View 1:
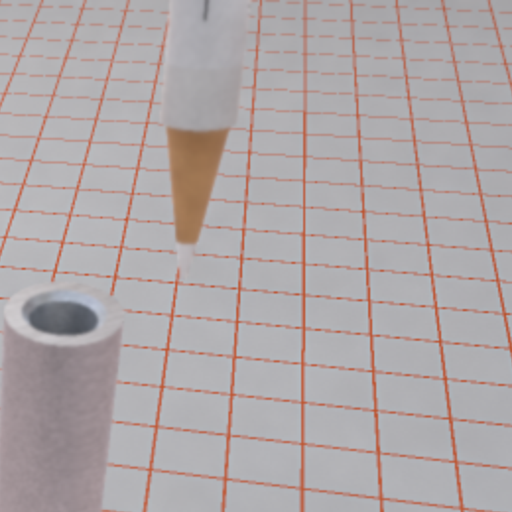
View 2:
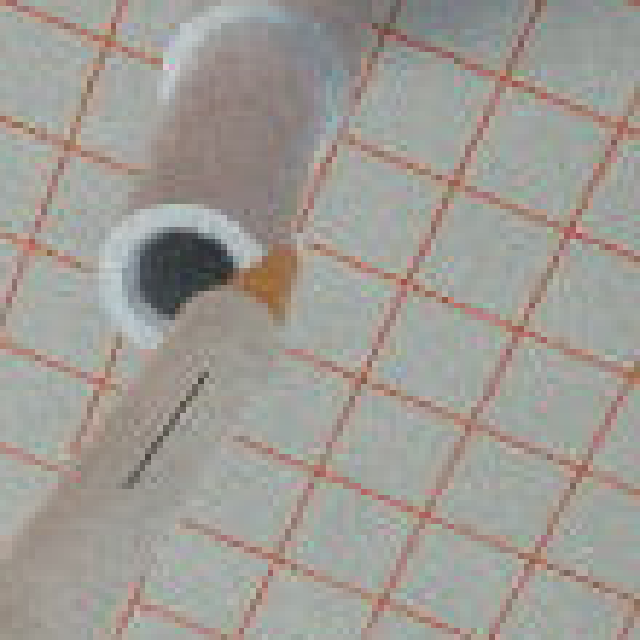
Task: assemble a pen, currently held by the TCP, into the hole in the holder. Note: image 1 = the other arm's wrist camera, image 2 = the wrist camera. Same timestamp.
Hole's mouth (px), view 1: (63, 312)
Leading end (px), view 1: (183, 278)
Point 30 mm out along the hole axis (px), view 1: (82, 80)
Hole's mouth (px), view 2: (184, 283)
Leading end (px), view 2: (302, 234)
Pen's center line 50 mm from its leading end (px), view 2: (65, 576)
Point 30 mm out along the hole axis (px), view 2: (116, 472)
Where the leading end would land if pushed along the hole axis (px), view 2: (319, 178)
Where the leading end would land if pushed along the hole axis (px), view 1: (172, 353)
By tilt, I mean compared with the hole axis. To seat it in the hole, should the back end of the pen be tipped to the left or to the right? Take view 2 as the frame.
right
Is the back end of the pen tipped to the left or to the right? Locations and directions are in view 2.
left
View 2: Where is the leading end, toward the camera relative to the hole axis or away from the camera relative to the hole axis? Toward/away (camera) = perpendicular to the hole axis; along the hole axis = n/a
Toward
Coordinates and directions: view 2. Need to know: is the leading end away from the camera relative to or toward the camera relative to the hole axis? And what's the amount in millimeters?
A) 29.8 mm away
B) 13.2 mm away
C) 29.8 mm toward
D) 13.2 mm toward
D
